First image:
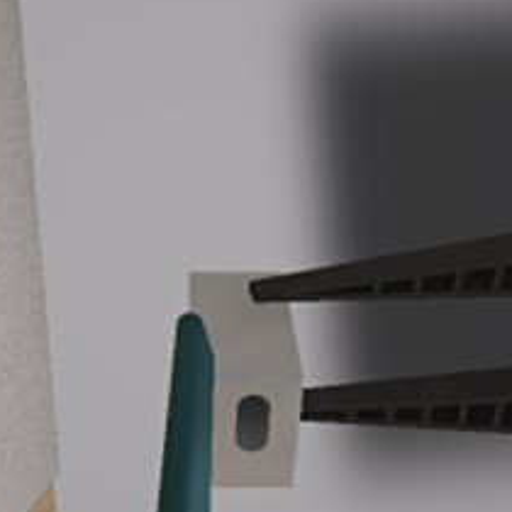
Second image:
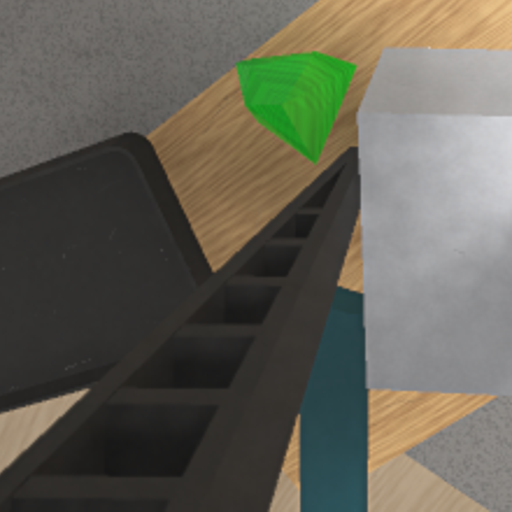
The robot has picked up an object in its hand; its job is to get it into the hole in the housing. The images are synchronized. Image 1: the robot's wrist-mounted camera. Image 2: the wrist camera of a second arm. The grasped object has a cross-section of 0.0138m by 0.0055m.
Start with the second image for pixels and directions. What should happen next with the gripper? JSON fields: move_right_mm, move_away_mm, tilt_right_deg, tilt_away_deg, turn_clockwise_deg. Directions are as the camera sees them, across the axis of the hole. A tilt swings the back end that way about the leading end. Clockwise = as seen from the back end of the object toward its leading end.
{"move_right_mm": 19.4, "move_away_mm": -16.1, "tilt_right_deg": 2, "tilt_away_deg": -3, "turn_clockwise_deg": 17}
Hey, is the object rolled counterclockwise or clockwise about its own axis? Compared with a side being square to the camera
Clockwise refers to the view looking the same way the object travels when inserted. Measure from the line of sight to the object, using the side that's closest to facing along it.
Counterclockwise
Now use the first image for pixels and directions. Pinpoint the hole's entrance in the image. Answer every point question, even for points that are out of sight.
(252, 423)
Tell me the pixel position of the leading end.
(195, 341)
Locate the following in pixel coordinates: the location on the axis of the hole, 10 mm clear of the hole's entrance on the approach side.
(255, 454)
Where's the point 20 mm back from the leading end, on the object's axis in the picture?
(192, 397)
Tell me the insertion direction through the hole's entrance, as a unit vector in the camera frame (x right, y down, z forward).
[-0.02, -0.47, 0.88]
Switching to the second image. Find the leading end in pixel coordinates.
(334, 296)
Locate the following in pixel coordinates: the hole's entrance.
(450, 347)
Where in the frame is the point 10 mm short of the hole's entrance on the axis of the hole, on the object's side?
(451, 400)
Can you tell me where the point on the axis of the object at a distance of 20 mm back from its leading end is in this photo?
(333, 389)
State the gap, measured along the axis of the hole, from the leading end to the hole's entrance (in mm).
1.0
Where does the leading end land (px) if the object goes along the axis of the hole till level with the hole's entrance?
(334, 291)
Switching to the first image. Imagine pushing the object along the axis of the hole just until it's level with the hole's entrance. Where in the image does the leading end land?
(195, 338)
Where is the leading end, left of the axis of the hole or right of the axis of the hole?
Left
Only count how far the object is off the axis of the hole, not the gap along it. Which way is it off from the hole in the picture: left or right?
Left
